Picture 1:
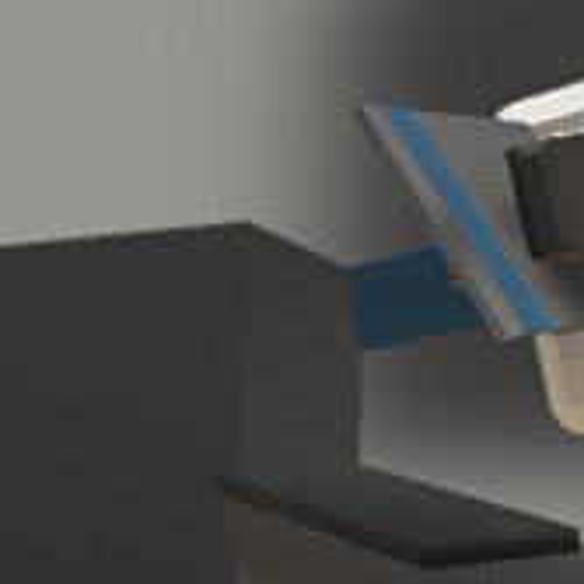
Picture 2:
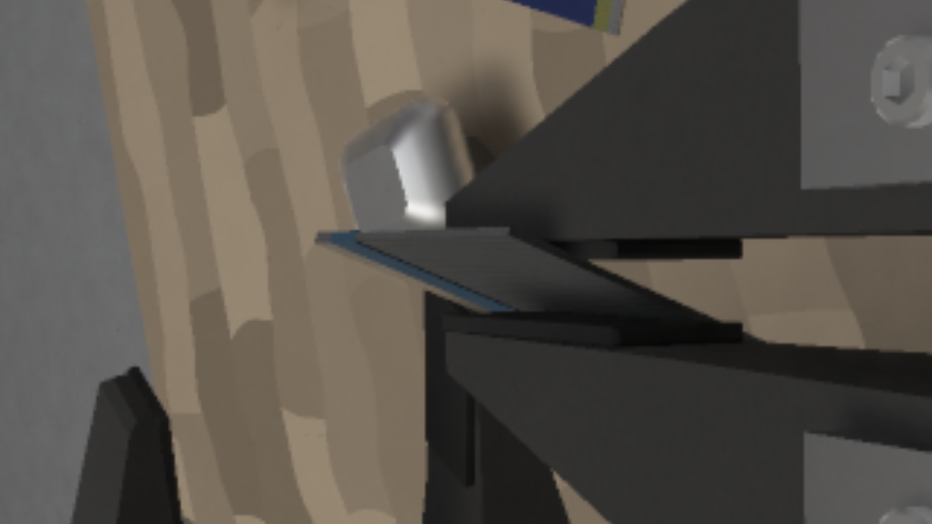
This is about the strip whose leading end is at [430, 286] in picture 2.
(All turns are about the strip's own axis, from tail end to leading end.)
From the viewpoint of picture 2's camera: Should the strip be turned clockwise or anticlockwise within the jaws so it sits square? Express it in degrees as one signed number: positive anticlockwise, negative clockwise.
22
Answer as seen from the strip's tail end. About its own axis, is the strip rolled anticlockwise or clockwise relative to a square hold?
clockwise
